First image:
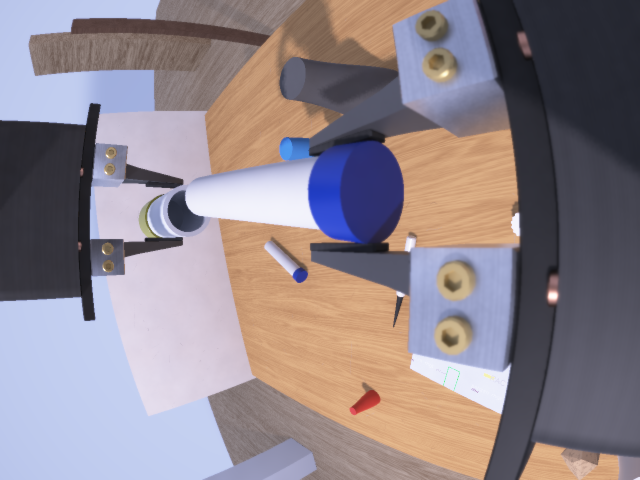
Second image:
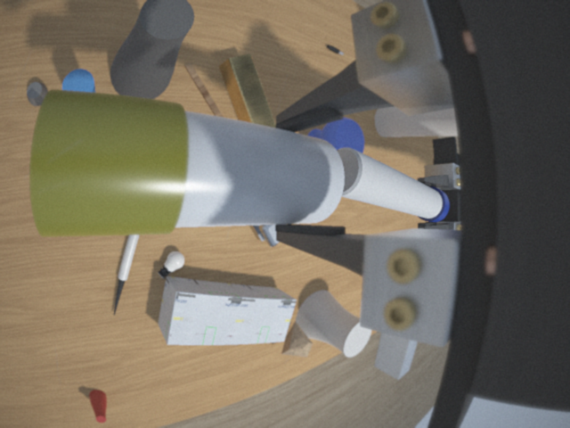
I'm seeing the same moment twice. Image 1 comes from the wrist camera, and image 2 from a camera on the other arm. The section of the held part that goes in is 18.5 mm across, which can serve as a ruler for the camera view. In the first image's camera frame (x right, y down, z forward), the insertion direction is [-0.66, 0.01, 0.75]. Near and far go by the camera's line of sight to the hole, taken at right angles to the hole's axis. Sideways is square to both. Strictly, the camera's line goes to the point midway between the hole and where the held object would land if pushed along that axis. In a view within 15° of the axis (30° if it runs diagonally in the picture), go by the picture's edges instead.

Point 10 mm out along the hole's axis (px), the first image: (193, 208)
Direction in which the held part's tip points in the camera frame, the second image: [-0.77, -0.11, -0.62]
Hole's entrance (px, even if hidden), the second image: (311, 180)
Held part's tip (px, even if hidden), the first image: (202, 196)
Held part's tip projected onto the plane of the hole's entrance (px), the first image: (191, 200)
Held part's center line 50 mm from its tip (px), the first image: (255, 194)
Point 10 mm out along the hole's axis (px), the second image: (331, 182)
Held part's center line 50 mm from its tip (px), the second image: (401, 192)

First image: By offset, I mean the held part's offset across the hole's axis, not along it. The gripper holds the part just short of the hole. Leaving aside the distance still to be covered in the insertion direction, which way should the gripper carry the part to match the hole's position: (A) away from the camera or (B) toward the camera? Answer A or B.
B

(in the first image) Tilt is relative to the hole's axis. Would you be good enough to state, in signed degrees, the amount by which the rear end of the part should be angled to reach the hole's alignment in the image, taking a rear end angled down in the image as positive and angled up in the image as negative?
-6.1°

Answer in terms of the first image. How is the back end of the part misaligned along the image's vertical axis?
Tilted down
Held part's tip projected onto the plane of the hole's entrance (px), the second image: (306, 165)
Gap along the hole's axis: 17.3 mm
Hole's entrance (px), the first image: (187, 210)

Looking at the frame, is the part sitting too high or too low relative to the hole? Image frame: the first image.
Too high
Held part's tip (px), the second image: (340, 170)
